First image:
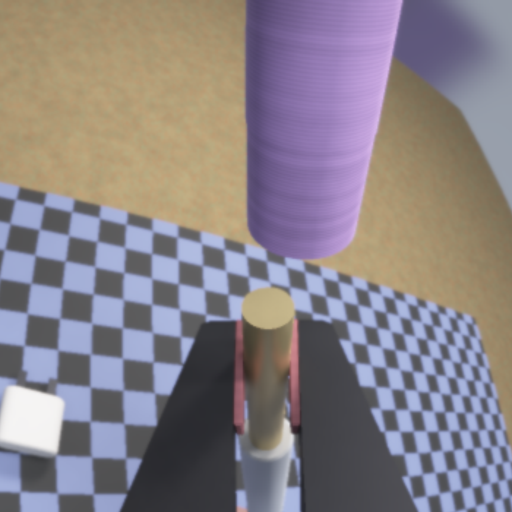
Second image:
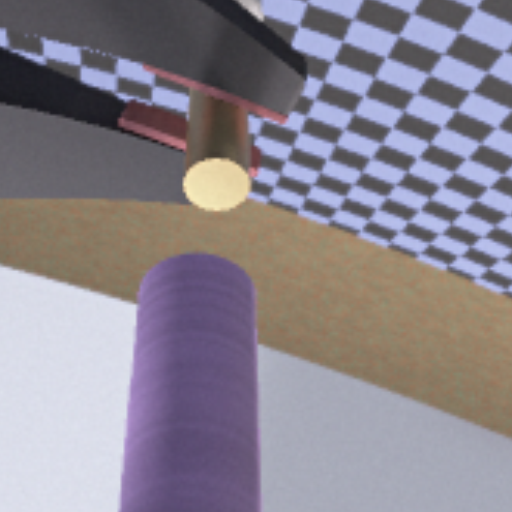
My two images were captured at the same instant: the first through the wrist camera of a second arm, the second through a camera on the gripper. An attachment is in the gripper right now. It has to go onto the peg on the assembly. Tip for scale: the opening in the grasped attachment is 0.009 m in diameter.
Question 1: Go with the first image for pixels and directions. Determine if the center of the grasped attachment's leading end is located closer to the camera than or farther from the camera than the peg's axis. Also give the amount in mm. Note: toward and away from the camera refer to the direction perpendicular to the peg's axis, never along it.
0 mm
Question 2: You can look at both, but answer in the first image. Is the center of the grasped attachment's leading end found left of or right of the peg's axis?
right
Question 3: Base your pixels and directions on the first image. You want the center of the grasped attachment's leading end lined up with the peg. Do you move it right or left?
left
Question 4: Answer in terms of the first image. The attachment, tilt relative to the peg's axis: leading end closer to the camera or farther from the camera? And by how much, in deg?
0°
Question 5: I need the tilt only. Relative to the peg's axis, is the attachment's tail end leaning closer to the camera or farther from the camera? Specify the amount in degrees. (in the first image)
0°
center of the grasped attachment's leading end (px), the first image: (301, 223)
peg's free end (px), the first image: (268, 307)
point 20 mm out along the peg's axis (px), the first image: (271, 205)
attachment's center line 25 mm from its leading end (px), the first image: (320, 30)
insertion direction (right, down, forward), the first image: [-0.07, 0.55, 0.83]
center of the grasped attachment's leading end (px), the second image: (197, 295)
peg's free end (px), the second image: (216, 185)
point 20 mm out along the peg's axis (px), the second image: (215, 286)
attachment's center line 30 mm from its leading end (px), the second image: (190, 499)
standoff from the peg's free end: 18 mm
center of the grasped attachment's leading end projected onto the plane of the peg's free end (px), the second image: (200, 205)
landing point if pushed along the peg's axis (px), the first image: (293, 310)
